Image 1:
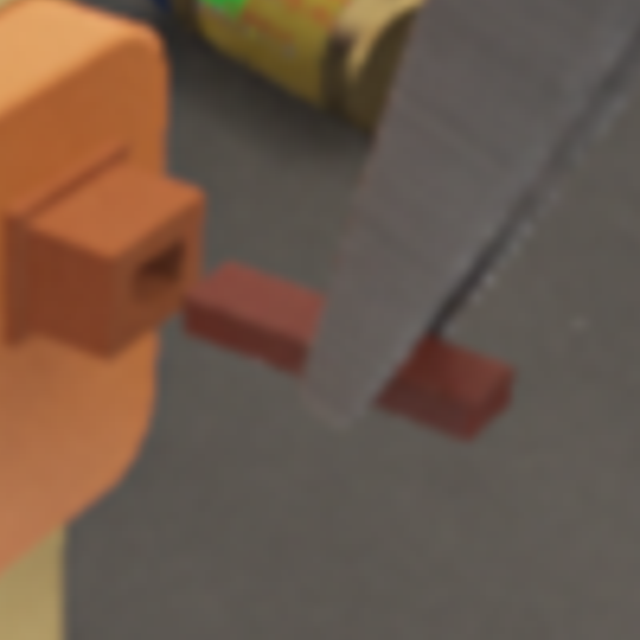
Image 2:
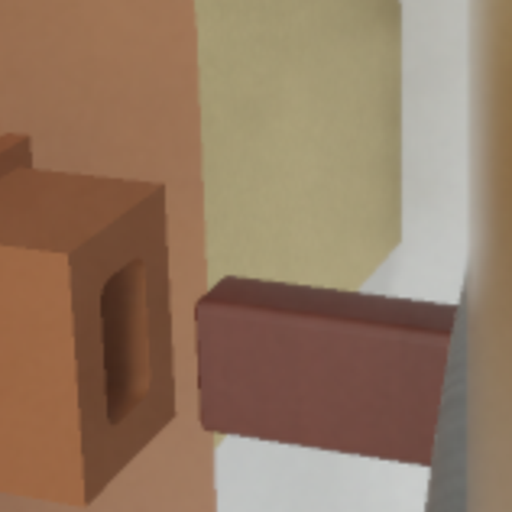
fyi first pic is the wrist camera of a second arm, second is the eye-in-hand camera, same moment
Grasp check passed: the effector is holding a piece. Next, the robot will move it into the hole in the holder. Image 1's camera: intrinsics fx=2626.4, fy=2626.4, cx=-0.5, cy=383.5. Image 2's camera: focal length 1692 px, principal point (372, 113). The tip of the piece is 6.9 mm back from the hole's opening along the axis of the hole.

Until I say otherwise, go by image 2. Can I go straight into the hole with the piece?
Yes. It's lined up and straight, so guide it straight in.
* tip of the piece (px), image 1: (204, 296)
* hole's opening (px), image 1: (157, 277)
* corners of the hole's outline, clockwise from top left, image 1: (130, 272), (185, 233), (182, 282), (128, 321)
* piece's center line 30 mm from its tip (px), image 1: (424, 379)
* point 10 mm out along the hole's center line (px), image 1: (226, 303)
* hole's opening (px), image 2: (126, 341)
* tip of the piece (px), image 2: (212, 352)
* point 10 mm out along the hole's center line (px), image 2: (250, 359)
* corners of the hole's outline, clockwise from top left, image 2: (99, 286), (143, 251), (151, 391), (108, 433)
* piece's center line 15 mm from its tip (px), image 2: (408, 380)
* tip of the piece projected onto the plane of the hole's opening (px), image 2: (127, 339)
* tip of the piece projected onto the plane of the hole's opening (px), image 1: (157, 278)
